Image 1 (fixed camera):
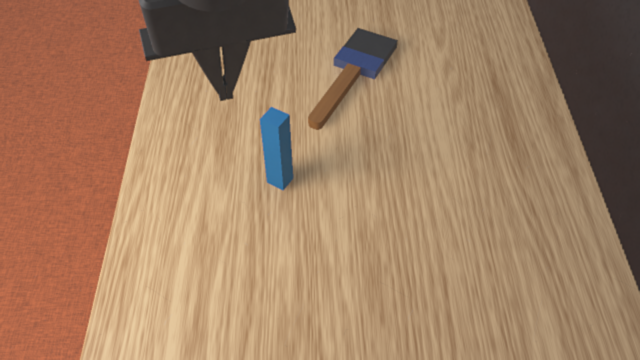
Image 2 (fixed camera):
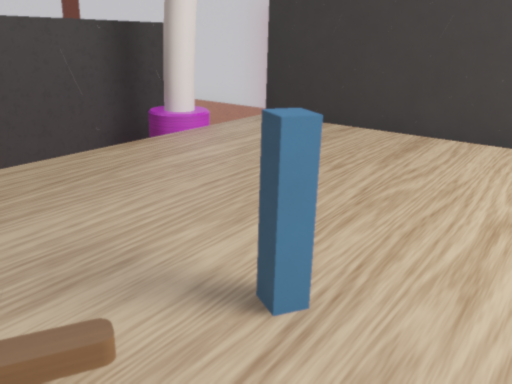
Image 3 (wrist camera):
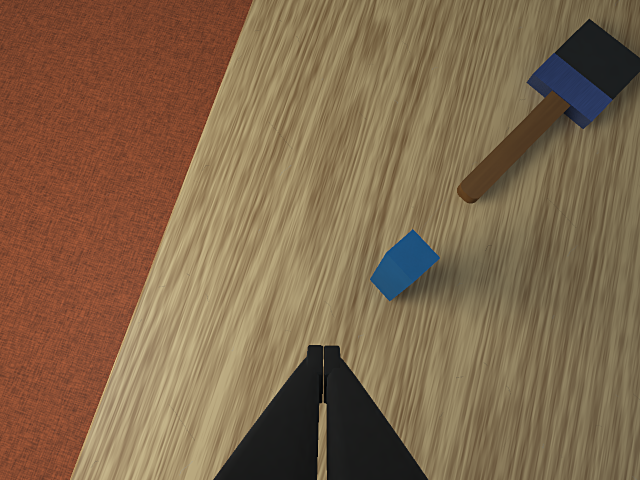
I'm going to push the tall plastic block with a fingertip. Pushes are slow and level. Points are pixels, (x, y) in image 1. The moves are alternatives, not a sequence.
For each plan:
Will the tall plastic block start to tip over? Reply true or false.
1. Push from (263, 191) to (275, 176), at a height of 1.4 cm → false
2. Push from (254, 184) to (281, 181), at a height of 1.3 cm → false
